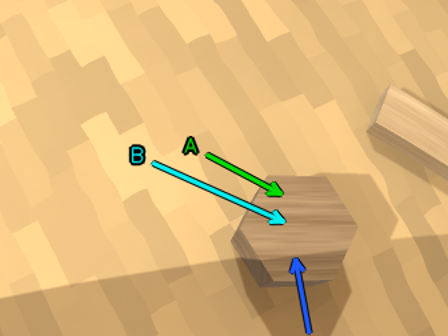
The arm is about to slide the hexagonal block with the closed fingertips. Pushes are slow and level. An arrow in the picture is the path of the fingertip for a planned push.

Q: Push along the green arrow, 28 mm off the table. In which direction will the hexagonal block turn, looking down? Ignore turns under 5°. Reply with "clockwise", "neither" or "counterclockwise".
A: clockwise
